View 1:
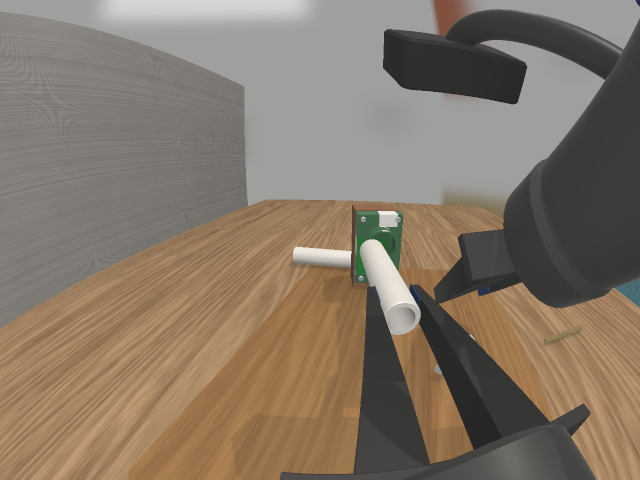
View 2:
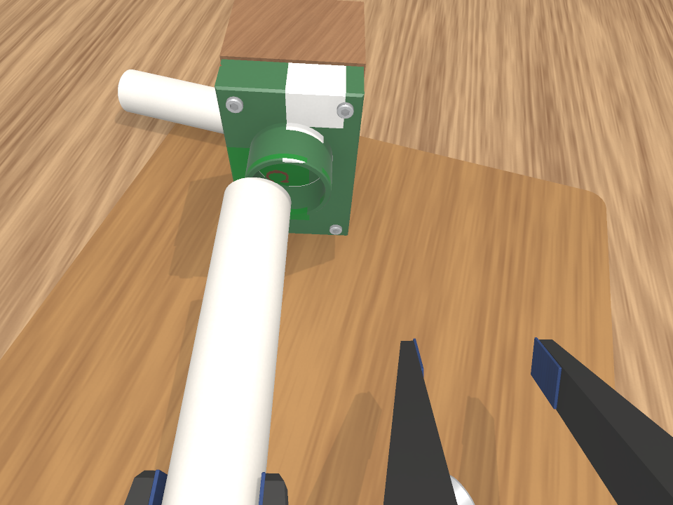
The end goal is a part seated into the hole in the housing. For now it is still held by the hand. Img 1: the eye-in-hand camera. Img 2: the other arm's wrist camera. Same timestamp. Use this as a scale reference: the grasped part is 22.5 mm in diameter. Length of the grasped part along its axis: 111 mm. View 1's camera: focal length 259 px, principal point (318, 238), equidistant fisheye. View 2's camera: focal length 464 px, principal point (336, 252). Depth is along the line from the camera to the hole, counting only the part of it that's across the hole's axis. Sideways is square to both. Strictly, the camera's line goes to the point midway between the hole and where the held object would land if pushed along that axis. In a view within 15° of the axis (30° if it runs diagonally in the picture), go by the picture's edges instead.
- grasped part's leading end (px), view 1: (371, 250)
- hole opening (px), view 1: (382, 245)
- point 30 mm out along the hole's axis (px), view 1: (389, 256)
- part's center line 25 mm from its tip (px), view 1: (376, 260)
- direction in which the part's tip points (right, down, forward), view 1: [0.04, -0.29, 0.96]
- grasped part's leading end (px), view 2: (257, 200)
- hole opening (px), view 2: (287, 190)
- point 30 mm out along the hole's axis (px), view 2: (280, 268)
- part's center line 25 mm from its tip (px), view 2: (248, 262)
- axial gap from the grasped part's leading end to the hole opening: 0 mm
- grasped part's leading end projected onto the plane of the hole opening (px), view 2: (257, 200)
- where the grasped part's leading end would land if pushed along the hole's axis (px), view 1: (371, 250)
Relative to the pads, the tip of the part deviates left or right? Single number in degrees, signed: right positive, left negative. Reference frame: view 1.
0.0
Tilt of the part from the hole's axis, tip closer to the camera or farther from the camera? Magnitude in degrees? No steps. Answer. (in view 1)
0.0°
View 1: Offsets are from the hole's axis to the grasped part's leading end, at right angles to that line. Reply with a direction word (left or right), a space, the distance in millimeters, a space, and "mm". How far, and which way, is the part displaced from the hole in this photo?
left 12 mm
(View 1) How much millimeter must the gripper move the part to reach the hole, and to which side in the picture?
12 mm to the right
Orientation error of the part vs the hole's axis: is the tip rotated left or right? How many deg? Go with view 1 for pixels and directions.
0.0°
